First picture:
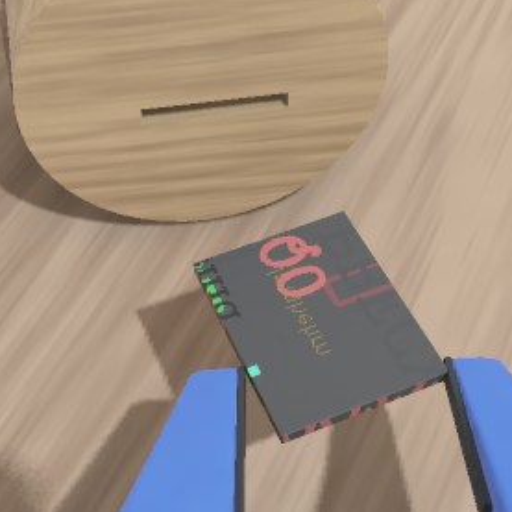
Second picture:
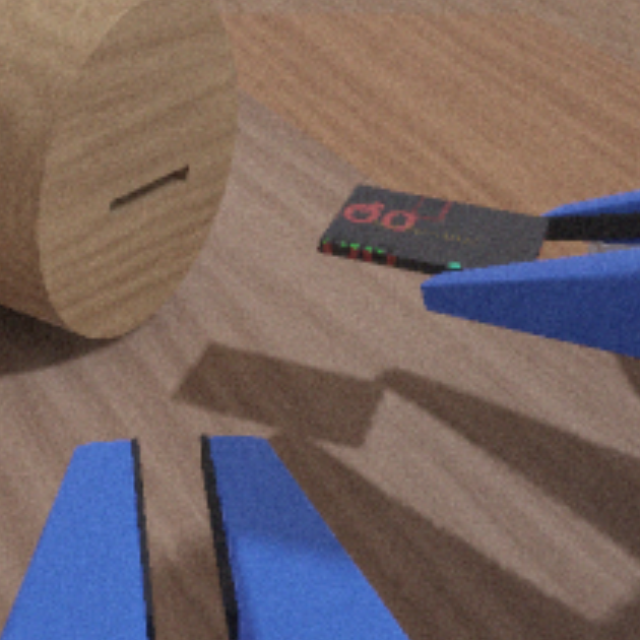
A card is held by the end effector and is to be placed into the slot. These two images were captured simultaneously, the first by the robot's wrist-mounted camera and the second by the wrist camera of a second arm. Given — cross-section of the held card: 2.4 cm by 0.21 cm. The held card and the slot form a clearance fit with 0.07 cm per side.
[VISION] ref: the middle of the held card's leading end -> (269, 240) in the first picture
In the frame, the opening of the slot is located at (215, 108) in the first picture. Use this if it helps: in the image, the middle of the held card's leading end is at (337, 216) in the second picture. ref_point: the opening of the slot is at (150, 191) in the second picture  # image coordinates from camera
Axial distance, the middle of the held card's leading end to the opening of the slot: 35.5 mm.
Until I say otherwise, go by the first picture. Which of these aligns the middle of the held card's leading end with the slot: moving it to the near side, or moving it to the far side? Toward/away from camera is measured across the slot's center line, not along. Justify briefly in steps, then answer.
The first picture: leading end at (269, 240), slot at (215, 108)
The second picture: leading end at (337, 216), slot at (150, 191)
Let g be the gap along the axis, d the offset away from the first picture's camera, and s the offset to the right in the first picture
s ≈ 2.9 mm
In the first picture it looks 20.7 mm out along the axis: 0.67 g + 0.75 d - 0.01 s = 20.7
In the second picture it looks -4.9 mm across the axis (down is positive): 0.81 d - 0.58 s = -4.9
Solving: g = 35.4 mm, d = -4.0 mm
Answer: far side
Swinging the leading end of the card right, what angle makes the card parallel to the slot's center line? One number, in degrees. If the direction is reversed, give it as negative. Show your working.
Leading end at (269, 240)
30 mm back along its center line: (359, 395)
If it were straight, that would be at (315, 407)
The difference has a component of 46.5 px right
At about 7.68 px/mm, that's 46.5 / 7.68 = 6.1 mm
Its tail end leans asin(6.1 / 30) = 12° that way, so its leading end points left
Answer: 12
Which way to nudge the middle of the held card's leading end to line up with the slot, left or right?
left
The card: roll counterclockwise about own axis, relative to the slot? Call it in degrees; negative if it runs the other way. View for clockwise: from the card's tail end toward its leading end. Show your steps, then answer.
Across its leading end, its midline runs from (193, 267) to (343, 214)
Matched to the slot, that would run from (193, 263) to (342, 219)
So it's rolled about 4° counterclockwise
Answer: 4
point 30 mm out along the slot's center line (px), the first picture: (248, 235)
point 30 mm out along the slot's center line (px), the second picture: (299, 235)
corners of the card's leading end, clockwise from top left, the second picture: (356, 183), (355, 194), (316, 252), (318, 240)
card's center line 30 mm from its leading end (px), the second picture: (525, 252)
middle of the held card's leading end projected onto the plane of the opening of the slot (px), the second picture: (158, 165)
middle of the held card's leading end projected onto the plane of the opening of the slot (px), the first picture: (227, 87)
